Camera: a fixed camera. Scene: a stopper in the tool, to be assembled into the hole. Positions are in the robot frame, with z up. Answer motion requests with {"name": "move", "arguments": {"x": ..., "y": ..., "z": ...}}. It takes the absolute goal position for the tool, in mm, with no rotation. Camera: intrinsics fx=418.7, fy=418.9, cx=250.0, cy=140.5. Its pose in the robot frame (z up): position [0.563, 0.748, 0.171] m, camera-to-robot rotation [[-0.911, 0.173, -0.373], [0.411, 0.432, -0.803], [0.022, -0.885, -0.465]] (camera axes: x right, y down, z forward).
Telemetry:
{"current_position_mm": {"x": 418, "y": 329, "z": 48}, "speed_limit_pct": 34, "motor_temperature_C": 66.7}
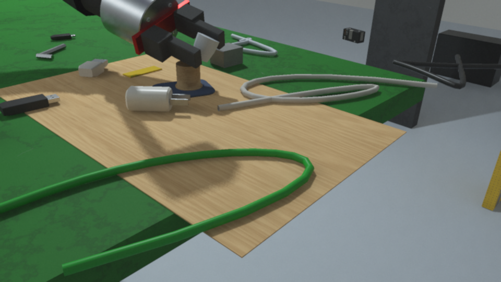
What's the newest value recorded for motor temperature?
66.7 C
